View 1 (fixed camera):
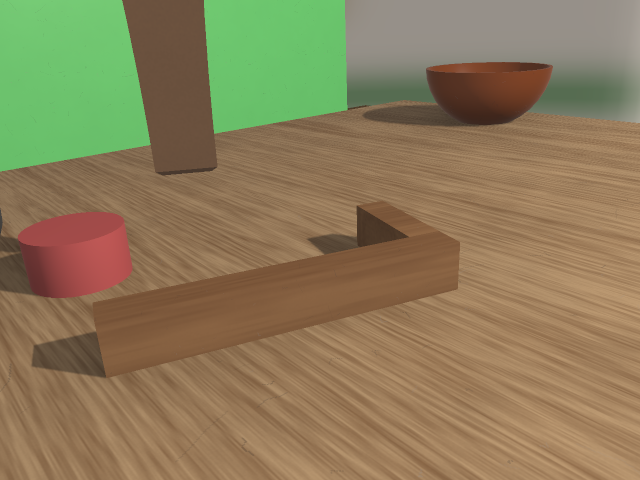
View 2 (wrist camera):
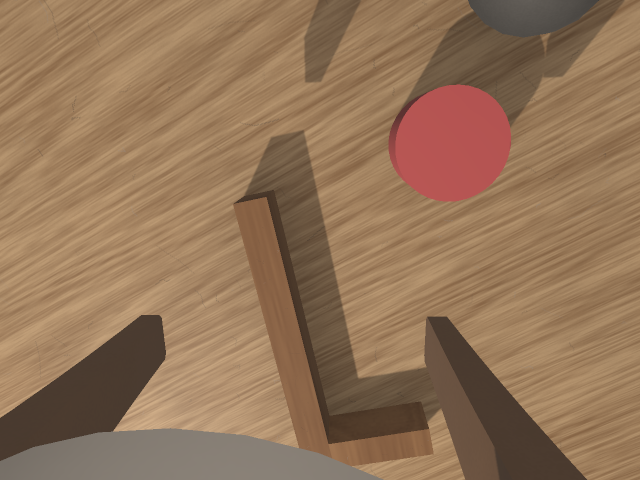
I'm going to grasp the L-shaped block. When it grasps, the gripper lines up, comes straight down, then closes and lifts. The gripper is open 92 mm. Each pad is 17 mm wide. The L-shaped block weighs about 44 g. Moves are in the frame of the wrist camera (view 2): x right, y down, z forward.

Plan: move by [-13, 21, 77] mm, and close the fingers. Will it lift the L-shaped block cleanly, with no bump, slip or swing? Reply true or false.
true
